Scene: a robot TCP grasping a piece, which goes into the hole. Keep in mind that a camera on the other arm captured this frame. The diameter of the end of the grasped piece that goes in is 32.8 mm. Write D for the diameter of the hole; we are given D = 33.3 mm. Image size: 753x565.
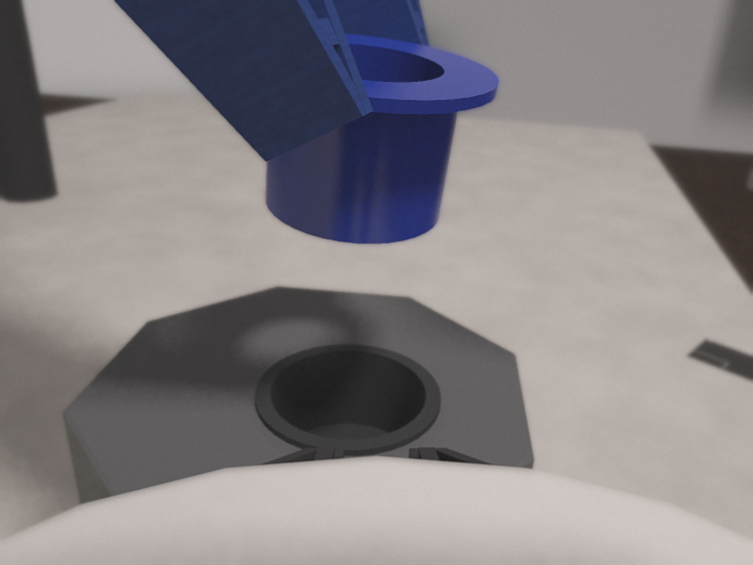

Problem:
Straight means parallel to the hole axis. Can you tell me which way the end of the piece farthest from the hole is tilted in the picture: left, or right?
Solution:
Right
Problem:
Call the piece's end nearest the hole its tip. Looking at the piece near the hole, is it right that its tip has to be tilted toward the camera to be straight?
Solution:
Yes
